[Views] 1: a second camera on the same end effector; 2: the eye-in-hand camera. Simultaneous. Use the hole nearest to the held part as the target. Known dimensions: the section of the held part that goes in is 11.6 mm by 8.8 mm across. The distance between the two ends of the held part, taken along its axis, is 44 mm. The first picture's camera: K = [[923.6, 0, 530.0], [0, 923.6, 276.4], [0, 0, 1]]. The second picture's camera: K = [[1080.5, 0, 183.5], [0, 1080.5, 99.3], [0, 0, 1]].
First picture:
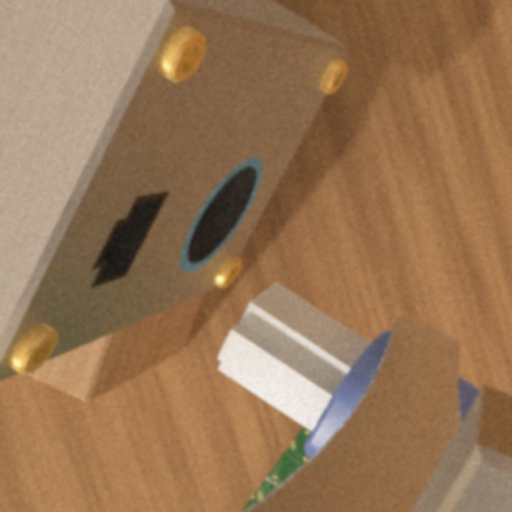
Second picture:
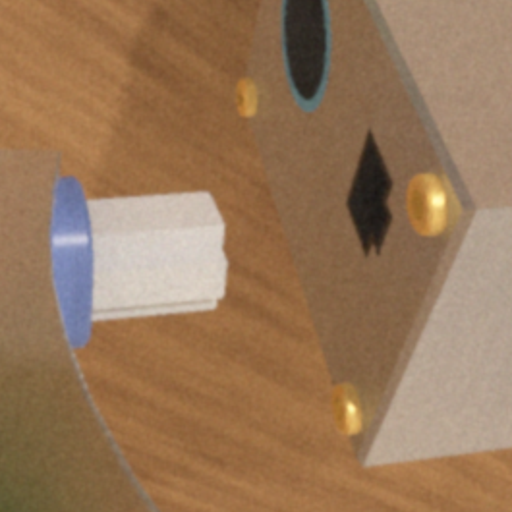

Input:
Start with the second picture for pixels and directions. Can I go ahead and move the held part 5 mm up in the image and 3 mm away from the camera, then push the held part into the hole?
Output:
No. Tilt the held part's back end 2.2° away from the camera, pivoting on its tip. Twist it 15.6° clockwise, as seen from its back end. Then make that move, and guide it straight in.
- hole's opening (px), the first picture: (130, 238)
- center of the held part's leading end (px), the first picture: (246, 324)
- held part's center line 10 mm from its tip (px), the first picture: (311, 367)
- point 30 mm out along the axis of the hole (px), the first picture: (322, 354)
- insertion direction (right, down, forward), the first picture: [-0.85, -0.52, -0.02]
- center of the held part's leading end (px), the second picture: (213, 250)
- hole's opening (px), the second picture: (368, 193)
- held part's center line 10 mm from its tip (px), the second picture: (127, 257)
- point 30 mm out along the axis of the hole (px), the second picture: (123, 213)
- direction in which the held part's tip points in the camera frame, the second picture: [0.97, -0.05, 0.24]
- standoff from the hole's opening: 21 mm
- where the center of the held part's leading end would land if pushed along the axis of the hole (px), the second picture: (382, 235)
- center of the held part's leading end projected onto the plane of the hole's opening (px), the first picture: (108, 240)
